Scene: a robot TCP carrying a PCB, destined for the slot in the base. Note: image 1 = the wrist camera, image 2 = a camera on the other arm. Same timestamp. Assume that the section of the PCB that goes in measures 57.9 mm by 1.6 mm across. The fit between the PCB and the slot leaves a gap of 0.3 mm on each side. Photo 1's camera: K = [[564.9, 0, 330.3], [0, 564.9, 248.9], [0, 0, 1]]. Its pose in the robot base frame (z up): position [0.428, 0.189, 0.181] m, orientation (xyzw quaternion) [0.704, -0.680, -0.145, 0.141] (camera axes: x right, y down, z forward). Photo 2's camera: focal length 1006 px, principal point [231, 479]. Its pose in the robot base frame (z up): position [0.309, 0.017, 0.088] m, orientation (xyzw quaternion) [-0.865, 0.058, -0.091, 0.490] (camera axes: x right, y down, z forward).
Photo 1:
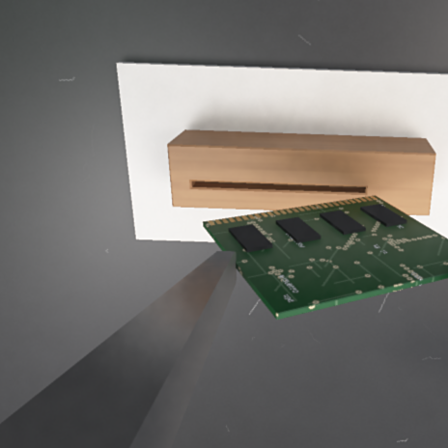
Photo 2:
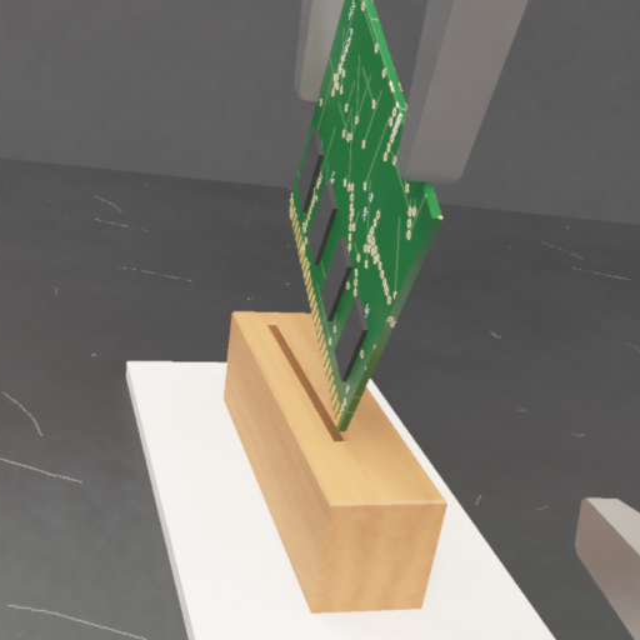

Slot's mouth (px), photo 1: [278, 187]
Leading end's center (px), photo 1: [294, 209]
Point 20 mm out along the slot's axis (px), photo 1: [272, 207]
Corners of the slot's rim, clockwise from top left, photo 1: [192, 181], [364, 187], [364, 193], [192, 187]
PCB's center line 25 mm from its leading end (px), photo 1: [332, 240]
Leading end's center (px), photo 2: [314, 311]
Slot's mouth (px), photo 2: [302, 374]
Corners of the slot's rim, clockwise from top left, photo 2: [268, 323], [277, 323], [345, 439], [334, 439]
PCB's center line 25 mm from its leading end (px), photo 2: [345, 221]
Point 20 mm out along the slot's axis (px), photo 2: [316, 286]
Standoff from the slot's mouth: 17 mm
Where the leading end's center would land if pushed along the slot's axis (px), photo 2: [303, 388]
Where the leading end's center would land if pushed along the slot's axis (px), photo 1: [298, 192]
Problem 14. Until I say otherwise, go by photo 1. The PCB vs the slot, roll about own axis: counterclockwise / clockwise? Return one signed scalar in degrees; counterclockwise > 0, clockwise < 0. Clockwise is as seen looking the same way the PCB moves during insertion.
0
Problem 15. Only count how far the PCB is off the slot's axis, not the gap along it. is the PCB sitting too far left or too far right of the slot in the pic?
too far right
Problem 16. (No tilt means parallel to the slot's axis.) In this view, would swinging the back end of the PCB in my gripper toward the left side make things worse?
No
